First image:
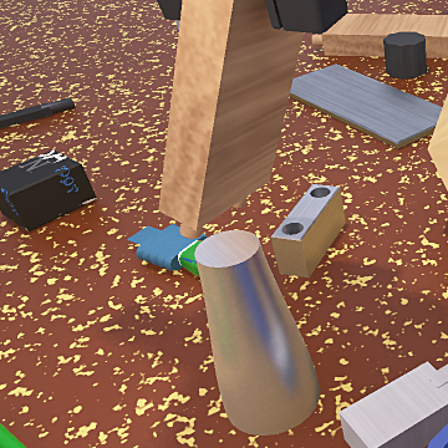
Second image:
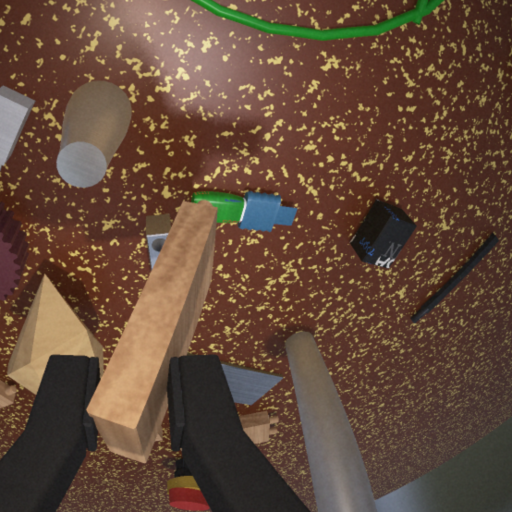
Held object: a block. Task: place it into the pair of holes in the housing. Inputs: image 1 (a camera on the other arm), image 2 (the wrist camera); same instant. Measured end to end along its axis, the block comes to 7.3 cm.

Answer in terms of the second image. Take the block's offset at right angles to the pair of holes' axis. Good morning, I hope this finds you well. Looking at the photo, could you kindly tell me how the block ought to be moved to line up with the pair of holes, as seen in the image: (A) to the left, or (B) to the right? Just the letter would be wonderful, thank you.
A
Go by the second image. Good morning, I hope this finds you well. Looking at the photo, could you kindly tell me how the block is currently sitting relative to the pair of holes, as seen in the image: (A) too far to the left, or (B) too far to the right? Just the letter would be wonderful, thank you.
B
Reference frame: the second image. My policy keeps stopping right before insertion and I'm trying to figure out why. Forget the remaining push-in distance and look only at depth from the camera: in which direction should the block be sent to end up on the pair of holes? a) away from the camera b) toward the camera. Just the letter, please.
a
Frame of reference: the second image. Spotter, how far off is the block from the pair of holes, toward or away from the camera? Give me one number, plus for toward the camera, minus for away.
+21 mm
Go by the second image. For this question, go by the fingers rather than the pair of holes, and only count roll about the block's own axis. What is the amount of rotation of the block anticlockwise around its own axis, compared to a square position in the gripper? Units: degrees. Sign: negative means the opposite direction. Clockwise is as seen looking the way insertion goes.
5
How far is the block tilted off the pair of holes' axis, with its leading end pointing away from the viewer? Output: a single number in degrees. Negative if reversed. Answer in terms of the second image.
-7
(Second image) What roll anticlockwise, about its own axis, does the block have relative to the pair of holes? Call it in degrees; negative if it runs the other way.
-5
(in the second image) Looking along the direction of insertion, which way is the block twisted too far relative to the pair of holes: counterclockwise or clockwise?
clockwise
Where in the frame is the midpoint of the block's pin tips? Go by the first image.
(214, 218)
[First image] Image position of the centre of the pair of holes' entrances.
(306, 209)
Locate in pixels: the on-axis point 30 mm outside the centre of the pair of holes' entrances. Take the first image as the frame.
(287, 113)
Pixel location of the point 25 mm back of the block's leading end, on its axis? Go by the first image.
(228, 135)
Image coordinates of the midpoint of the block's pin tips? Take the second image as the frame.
(204, 228)
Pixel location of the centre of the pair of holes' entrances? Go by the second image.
(162, 265)
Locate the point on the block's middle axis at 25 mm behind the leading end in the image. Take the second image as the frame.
(183, 285)
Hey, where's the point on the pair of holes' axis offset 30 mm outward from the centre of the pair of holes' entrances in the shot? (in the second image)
(165, 324)
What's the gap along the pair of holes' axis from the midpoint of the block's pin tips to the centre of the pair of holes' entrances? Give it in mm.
9 mm
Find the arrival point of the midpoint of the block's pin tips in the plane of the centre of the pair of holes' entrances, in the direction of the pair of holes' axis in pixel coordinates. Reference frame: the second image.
(201, 214)
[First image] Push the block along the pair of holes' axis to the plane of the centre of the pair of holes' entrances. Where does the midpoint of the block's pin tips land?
(222, 245)
